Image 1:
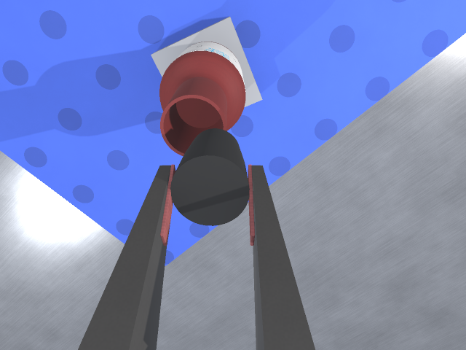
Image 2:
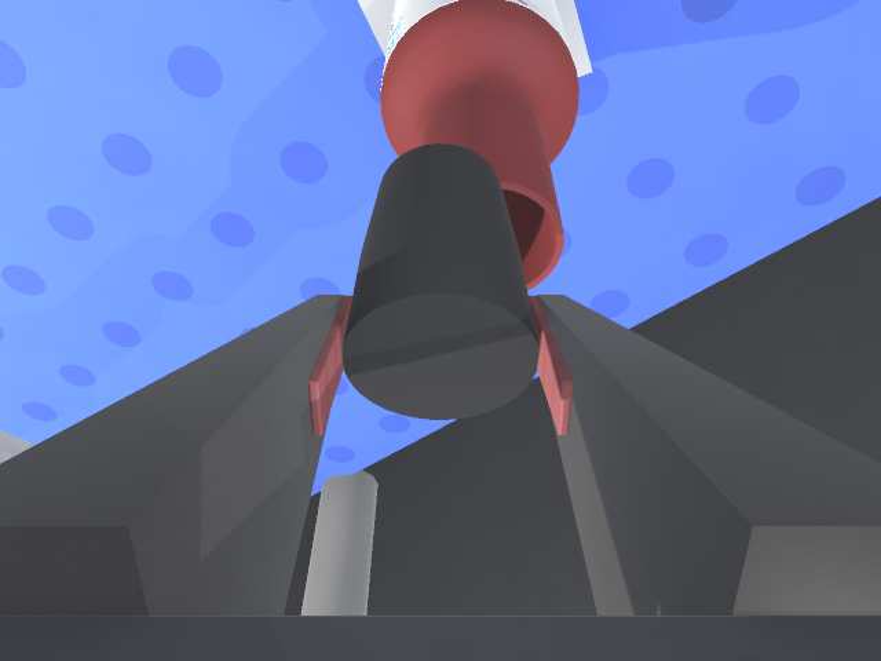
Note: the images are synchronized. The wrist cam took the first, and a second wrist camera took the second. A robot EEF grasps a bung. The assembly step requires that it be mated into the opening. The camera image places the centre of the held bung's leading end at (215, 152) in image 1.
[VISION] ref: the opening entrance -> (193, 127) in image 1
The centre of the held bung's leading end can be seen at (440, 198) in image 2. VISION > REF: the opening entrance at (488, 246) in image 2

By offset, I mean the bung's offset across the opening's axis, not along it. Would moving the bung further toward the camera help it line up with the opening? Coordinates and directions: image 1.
Yes
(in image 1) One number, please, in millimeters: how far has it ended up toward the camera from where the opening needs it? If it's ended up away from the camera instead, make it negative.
-10.0 mm
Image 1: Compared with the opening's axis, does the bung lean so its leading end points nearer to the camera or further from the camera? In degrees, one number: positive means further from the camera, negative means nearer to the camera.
+1.5
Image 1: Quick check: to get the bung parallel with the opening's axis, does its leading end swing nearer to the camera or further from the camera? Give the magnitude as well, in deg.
1.5° nearer
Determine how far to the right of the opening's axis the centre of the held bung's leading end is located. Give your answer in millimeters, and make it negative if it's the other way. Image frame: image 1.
+12.7
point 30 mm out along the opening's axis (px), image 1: (186, 151)
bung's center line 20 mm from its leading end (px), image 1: (213, 168)
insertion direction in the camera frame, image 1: [-0.01, -0.45, 0.89]
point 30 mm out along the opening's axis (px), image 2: (495, 349)
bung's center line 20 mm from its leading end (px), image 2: (440, 264)
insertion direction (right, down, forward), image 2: [0.01, -0.72, 0.70]
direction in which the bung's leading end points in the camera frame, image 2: [0.00, -0.74, 0.68]
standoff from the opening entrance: 0.5 mm
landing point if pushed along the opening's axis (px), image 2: (440, 196)
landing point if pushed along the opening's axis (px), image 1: (215, 151)
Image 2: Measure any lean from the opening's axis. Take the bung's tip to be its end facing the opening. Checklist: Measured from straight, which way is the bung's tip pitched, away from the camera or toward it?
The tip is pitched 1.7° toward the camera.
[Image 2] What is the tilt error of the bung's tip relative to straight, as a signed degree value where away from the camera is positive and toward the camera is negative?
-1.7°
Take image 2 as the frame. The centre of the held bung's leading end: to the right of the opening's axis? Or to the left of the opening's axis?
left
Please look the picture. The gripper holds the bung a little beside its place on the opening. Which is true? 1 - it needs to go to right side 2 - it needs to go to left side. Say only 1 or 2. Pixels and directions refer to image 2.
1
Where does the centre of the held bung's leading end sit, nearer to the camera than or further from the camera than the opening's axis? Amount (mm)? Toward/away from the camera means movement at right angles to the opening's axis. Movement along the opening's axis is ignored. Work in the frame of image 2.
13.0 mm nearer
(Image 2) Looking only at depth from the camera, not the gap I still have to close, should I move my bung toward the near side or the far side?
Toward the far side.
